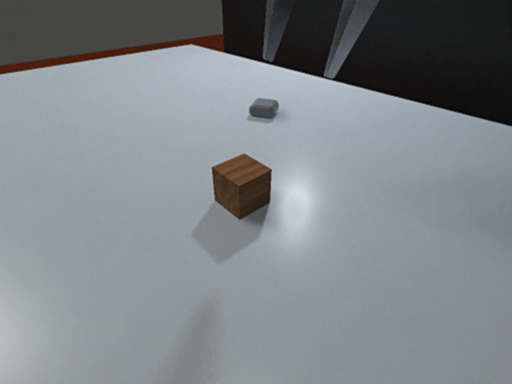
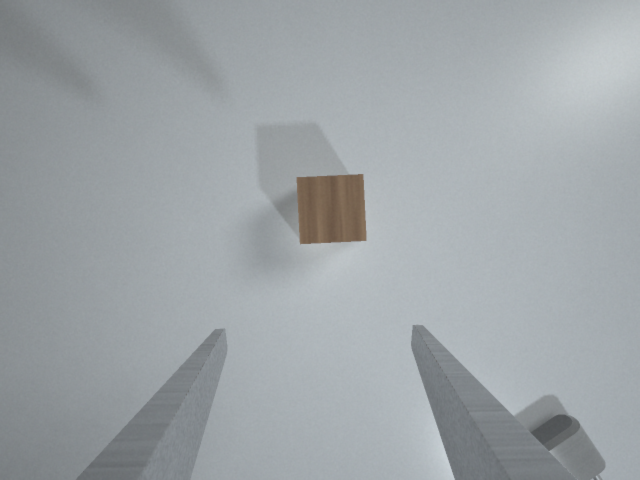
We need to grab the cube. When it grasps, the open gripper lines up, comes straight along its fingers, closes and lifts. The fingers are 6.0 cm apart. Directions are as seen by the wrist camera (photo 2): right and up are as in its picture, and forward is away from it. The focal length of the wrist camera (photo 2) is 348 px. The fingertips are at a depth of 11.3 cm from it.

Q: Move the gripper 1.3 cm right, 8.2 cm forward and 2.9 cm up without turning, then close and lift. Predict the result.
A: It slips out as the fingers close.

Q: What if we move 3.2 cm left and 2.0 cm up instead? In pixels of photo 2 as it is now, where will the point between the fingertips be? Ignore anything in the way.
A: [220, 275]

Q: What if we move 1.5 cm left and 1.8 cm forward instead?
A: [280, 323]
